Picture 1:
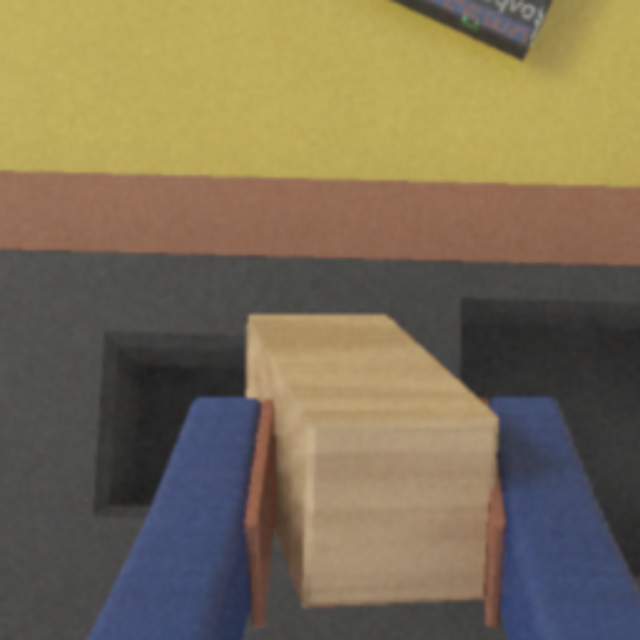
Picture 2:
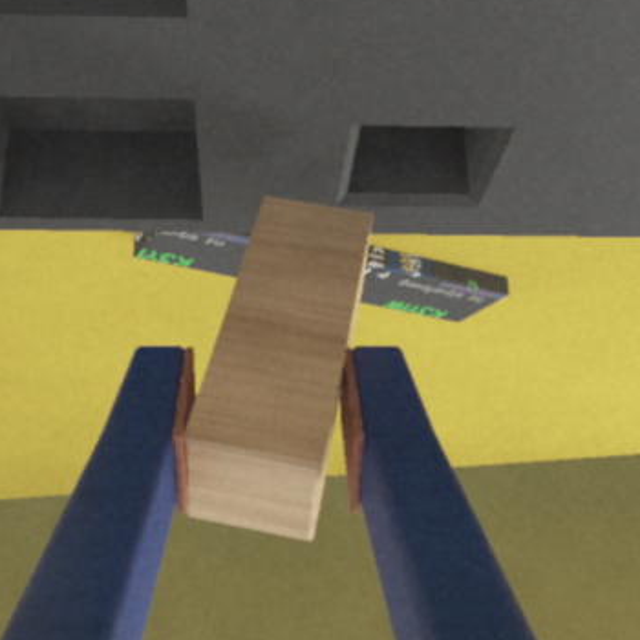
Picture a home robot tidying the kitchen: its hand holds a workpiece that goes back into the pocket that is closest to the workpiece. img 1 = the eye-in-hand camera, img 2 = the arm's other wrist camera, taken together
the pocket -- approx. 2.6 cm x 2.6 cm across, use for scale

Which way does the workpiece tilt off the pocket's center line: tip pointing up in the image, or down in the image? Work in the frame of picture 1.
Up
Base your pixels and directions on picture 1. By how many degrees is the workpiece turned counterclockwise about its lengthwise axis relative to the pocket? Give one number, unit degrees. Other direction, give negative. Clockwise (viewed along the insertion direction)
1.5
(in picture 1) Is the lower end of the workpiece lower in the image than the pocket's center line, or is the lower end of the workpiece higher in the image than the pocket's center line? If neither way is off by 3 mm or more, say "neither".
Higher
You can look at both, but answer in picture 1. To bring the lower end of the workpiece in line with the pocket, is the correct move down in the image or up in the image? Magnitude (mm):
Down, 5.0 mm
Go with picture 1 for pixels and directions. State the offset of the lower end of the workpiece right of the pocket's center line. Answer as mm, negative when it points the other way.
20.5
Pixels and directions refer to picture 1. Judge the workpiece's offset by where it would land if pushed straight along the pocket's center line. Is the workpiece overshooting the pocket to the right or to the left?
right
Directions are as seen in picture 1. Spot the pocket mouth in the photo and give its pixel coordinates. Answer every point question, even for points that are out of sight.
[191, 425]
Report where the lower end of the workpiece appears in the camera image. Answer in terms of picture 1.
[315, 382]
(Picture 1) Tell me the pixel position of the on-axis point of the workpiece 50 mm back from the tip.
[383, 487]
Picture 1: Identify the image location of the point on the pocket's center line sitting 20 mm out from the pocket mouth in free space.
[172, 410]
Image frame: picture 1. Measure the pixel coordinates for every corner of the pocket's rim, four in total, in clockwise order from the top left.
[115, 343], [275, 347], [268, 509], [105, 504]
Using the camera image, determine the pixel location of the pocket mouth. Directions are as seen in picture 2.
[419, 169]
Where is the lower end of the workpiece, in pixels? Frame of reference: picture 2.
[314, 243]
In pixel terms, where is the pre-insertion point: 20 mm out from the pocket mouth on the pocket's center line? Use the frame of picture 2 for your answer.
[426, 261]
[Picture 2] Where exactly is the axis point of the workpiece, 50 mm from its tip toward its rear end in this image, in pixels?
[262, 445]
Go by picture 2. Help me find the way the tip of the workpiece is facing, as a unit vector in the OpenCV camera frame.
[0.20, -0.69, 0.69]
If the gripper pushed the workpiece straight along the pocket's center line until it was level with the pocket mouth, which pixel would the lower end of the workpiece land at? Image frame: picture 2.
[313, 182]
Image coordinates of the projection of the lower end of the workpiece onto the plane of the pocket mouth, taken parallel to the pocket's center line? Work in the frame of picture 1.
[319, 394]
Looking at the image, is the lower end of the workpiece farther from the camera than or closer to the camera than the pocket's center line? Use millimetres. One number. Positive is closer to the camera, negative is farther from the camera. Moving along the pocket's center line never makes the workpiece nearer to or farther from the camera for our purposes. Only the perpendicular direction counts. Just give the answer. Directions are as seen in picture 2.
-2.6
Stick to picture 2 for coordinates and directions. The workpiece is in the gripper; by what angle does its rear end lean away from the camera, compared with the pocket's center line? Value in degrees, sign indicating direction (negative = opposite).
-23.6
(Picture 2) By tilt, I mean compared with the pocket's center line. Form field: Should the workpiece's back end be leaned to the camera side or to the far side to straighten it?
The back end should be leaned 23.6° to the far side.
